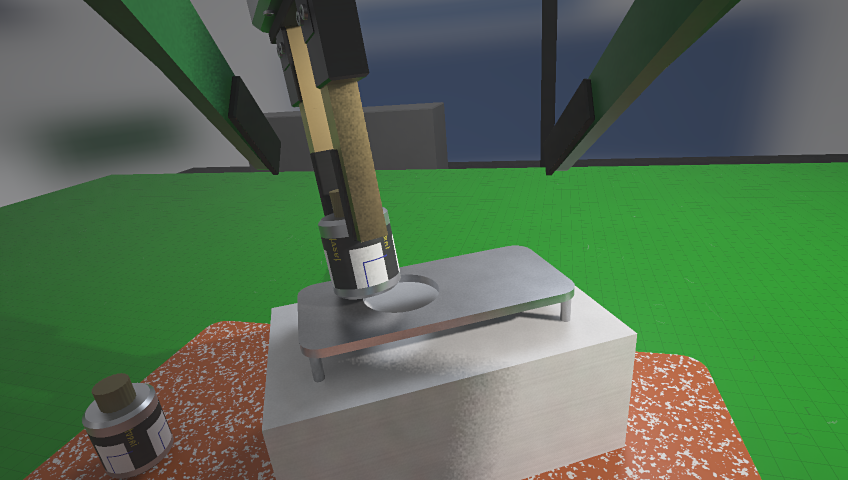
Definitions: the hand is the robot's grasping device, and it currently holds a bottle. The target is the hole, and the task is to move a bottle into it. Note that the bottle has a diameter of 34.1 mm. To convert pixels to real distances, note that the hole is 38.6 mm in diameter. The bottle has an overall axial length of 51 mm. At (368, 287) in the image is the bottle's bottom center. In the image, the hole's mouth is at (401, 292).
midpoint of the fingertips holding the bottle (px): (353, 229)
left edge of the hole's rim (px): (362, 297)
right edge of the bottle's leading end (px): (397, 281)
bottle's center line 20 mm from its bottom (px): (360, 249)
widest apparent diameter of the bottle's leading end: 60 px
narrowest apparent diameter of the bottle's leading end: 19 px
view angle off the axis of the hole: 61°
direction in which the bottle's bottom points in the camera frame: [0.17, 0.96, 0.24]
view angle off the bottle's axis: 72°
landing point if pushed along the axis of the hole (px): (369, 292)
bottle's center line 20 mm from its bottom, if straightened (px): (362, 251)
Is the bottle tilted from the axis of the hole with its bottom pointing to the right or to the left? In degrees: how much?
right, 4°
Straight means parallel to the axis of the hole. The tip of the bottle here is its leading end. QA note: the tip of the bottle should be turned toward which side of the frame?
Left
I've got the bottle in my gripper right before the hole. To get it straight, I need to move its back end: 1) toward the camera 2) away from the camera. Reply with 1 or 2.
1
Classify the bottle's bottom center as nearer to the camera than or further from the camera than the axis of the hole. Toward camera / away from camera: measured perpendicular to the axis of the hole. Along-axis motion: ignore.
further
